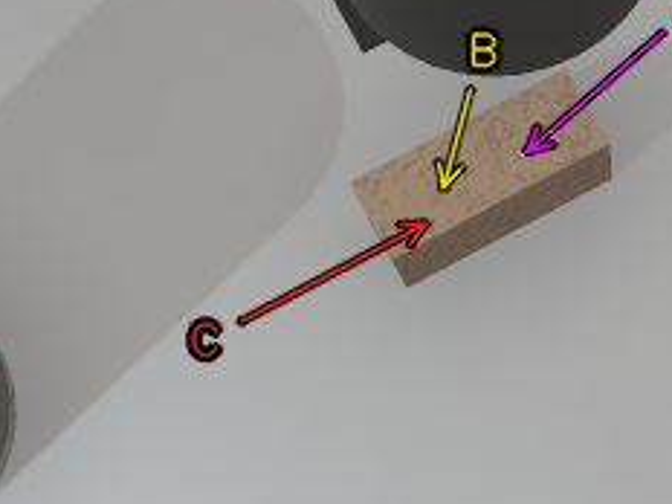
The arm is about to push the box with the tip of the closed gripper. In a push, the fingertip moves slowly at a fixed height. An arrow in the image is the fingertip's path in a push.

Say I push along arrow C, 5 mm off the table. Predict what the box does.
It slides along with almost no turn.
